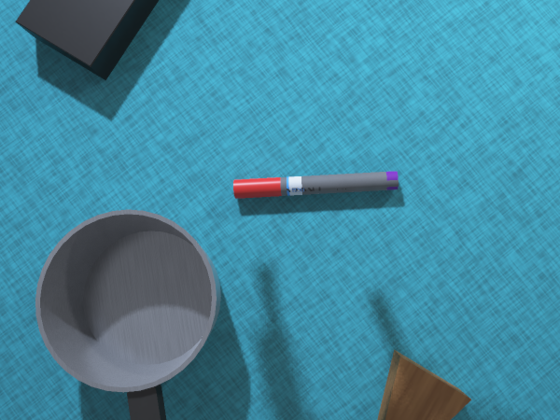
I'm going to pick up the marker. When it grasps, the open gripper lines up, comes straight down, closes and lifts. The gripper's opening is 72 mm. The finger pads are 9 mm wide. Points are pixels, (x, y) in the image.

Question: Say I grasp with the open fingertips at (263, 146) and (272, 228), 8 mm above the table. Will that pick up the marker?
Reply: Yes
